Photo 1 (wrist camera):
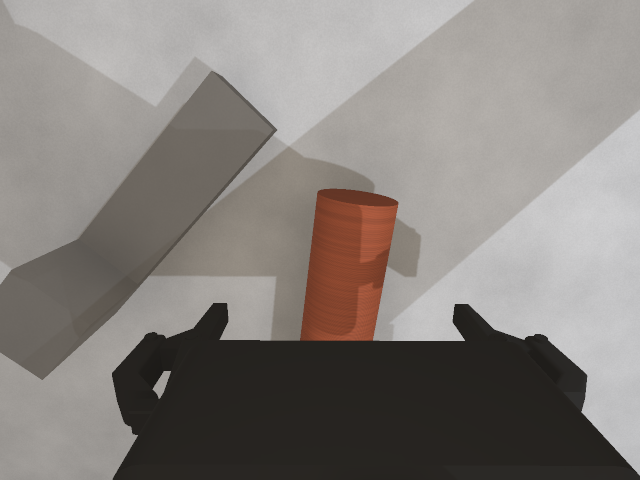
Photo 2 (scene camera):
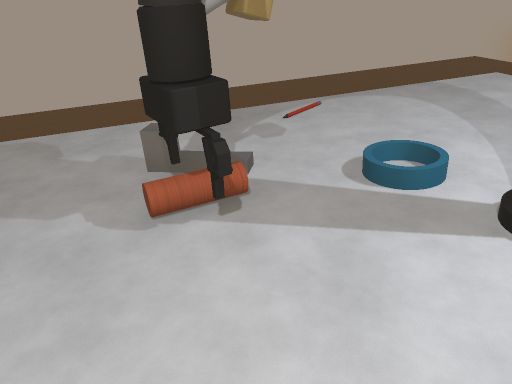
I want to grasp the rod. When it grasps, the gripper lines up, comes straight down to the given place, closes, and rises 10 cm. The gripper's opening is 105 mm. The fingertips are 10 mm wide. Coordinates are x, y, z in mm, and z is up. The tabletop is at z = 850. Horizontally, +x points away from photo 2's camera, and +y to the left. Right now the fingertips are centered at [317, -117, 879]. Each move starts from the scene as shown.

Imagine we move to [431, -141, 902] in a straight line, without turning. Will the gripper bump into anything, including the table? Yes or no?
No

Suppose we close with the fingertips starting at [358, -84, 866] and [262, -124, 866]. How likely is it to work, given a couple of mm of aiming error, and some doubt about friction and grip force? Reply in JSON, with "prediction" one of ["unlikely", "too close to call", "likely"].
{"prediction": "likely"}

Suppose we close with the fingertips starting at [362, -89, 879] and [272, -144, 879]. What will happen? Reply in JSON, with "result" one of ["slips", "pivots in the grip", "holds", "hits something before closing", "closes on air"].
{"result": "slips"}

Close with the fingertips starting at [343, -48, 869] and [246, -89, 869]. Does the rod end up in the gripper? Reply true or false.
true

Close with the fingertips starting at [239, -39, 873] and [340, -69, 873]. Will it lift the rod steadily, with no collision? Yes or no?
No

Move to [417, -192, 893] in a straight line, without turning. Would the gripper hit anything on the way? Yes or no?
No

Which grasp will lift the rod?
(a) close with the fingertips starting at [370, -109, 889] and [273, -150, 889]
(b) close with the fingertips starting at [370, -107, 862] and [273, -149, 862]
(b)

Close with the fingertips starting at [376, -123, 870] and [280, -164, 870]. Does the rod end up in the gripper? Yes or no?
Yes

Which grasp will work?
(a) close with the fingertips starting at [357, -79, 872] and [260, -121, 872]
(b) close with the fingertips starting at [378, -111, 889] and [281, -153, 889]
(a)

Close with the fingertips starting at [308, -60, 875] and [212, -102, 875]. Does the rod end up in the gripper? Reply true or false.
false

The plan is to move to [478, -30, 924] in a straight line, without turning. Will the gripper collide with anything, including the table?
Yes

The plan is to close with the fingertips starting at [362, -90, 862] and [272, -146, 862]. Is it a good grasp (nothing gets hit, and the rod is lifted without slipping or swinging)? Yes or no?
Yes

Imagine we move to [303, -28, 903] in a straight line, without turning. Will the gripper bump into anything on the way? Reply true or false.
false
